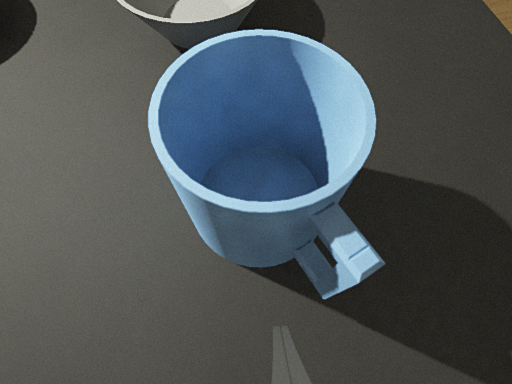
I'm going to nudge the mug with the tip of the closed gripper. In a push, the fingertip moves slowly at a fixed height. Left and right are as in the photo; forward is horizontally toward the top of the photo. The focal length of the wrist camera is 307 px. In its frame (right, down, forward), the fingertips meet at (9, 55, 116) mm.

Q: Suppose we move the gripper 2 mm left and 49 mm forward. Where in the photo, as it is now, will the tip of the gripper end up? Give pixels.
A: (271, 215)

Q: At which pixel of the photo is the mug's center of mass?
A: (265, 181)

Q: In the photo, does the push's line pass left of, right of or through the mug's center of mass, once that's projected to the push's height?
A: Through it

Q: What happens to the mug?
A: It slides along with almost no turn.
